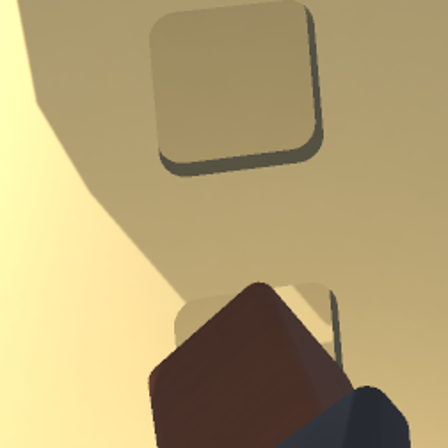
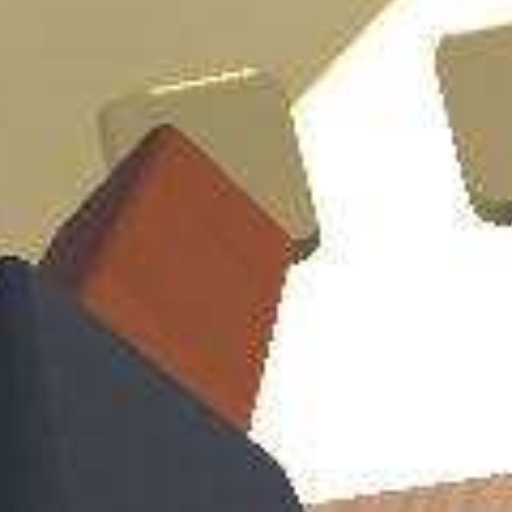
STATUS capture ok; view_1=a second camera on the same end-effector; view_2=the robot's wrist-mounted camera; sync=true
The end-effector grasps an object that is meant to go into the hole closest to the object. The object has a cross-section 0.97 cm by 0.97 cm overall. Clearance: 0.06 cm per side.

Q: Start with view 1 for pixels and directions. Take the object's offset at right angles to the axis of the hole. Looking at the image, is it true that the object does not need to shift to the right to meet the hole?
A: No

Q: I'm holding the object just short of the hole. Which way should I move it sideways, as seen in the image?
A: Right.

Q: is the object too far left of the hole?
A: yes

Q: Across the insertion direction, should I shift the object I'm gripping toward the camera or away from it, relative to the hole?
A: I should shift it away from the camera.

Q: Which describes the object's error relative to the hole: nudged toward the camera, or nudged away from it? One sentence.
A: It's nudged toward the camera.

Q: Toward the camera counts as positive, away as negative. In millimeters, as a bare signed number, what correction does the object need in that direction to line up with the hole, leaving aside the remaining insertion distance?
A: -1.8

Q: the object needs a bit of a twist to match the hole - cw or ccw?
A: cw

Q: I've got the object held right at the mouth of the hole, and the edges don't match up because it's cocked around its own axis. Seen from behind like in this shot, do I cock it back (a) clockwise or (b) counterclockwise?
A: a

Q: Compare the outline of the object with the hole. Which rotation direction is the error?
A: Counterclockwise
